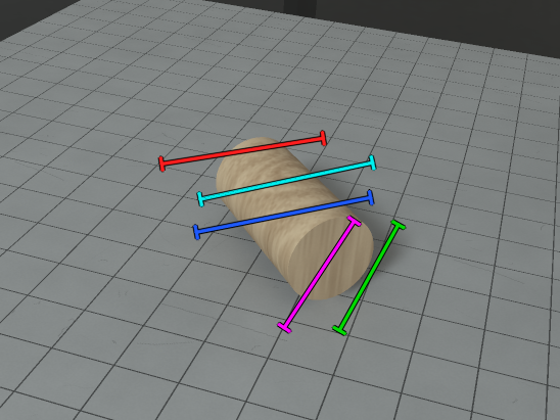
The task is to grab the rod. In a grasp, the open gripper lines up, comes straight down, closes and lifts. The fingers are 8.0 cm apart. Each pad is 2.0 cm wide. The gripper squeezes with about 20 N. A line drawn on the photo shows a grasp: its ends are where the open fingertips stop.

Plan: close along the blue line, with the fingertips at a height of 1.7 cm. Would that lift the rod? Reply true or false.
true
